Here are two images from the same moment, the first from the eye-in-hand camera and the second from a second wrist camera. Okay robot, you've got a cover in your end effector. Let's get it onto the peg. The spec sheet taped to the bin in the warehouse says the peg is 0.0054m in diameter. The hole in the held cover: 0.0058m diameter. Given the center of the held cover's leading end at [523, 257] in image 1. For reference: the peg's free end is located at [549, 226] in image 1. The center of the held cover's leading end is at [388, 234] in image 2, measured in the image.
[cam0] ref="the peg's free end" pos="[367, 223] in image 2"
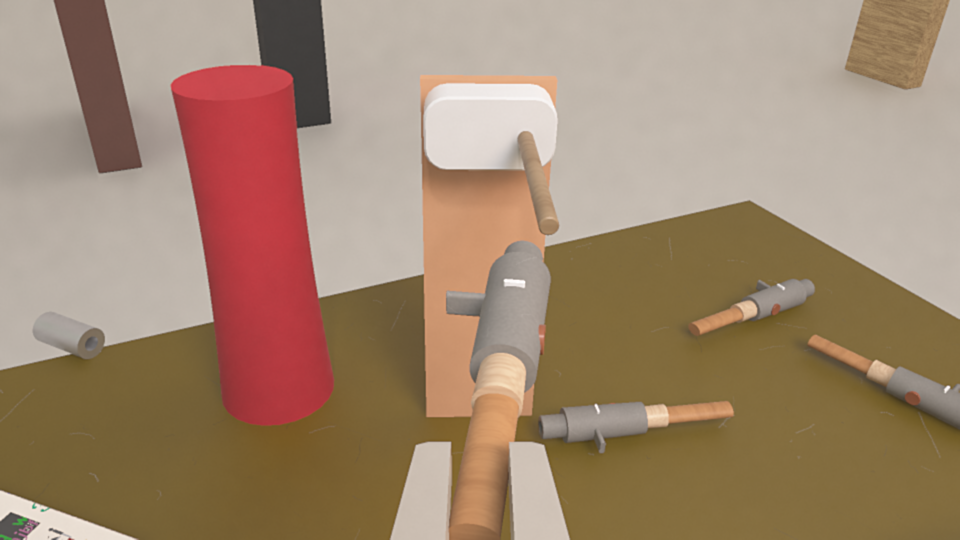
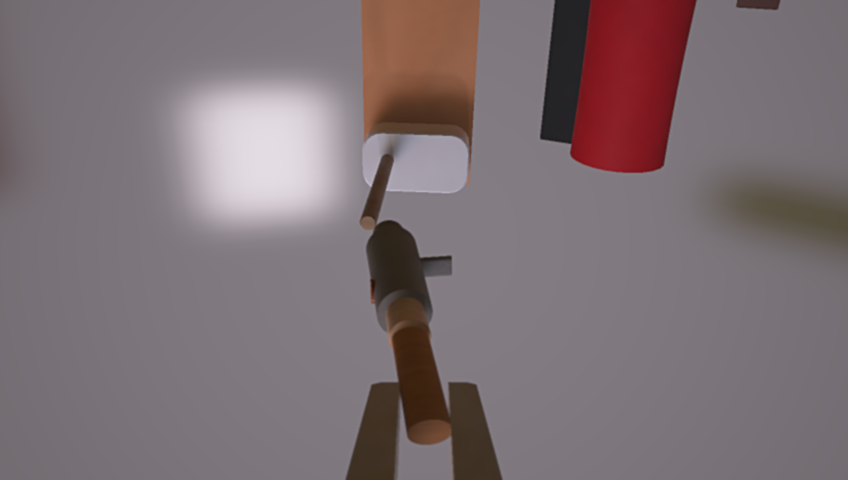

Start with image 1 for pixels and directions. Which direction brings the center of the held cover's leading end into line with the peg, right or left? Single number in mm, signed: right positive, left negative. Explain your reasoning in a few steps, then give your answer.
Leading end at [523, 257], peg at [549, 226]
Gap along the axis ≈ 11.9 mm
Pushed straight on, it lands at [518, 234]
Its miss has a component of 31.0 px left
Scale that way ≈ 3.87 px/mm
Offset = 31.0 / 3.87 = 8.0 mm
Answer: 8.0
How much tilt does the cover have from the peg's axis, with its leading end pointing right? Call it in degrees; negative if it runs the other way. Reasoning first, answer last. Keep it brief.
Leading end at [523, 257]
50 mm back along its center line: [499, 390]
If it were straight, that would be at [548, 390]
The difference has a component of 48.0 px left
At about 5.27 px/mm, that's 48.0 / 5.27 = 9.1 mm
Its rear end leans asin(9.1 / 50) = 10° that way, so its leading end points right
Answer: 10
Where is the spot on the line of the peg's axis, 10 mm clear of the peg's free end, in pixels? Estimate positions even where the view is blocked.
[554, 245]
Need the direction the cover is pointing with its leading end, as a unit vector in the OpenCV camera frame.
[0.14, -0.52, 0.84]
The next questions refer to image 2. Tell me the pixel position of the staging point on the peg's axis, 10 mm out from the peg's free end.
[363, 236]
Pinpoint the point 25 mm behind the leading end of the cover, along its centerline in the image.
[396, 274]
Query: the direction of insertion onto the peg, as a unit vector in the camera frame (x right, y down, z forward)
[0.05, -0.44, 0.90]
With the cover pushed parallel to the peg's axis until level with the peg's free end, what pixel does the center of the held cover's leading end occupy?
[392, 218]
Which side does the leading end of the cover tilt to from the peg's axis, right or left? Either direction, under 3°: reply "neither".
left
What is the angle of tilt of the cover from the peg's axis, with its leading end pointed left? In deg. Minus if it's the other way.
10
